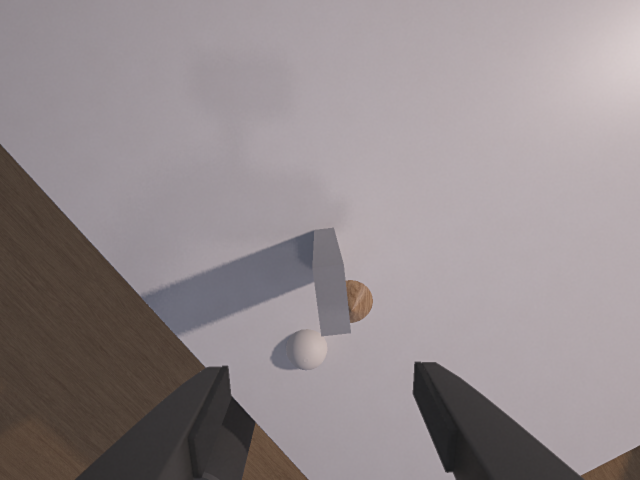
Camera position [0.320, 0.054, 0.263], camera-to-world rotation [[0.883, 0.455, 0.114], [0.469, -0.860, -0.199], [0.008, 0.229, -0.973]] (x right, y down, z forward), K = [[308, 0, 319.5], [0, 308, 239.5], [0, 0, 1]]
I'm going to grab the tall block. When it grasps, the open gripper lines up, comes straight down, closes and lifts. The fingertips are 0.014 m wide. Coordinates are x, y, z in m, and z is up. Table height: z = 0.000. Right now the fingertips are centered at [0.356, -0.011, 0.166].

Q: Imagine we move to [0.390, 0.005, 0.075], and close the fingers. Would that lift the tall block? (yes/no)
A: no
